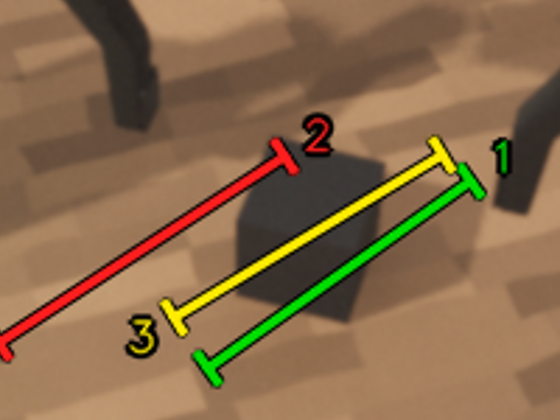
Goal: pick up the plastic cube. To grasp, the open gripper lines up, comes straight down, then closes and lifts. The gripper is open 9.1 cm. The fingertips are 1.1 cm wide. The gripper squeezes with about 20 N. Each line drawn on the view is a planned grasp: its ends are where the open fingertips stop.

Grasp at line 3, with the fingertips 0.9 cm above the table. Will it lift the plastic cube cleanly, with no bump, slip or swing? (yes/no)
yes
